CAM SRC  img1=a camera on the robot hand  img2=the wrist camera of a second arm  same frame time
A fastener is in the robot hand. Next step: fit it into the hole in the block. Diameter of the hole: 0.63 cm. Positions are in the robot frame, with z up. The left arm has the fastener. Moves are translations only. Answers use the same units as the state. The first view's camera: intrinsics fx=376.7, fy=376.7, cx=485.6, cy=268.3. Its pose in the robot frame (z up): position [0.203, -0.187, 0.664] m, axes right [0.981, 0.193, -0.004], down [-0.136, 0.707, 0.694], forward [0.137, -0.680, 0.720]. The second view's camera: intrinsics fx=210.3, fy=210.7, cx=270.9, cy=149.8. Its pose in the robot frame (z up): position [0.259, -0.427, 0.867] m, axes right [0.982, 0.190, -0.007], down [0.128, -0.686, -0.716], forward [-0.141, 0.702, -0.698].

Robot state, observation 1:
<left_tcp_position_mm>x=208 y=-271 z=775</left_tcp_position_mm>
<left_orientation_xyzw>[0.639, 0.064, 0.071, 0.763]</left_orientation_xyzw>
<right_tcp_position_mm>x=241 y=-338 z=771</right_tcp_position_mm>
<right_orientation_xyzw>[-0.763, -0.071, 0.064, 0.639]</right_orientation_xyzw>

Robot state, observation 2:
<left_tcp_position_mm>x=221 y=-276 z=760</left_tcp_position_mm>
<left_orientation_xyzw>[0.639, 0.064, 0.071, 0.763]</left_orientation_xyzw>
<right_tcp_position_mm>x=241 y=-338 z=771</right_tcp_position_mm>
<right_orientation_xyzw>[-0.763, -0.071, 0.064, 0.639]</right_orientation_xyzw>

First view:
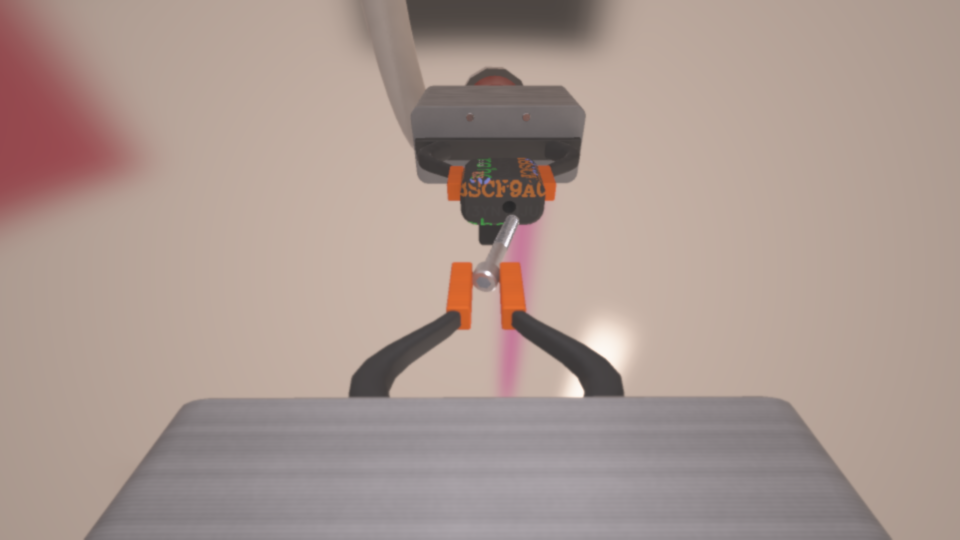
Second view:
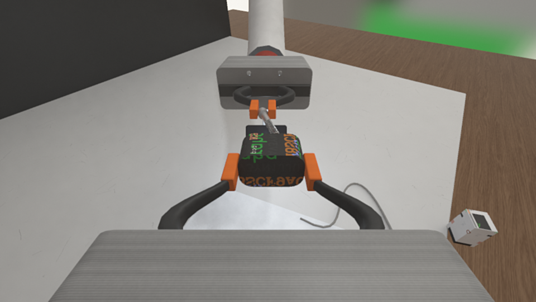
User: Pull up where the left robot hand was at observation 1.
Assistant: x=208 y=-271 z=775
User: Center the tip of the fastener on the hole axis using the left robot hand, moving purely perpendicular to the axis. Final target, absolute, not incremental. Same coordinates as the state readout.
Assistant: x=220 y=-276 z=762
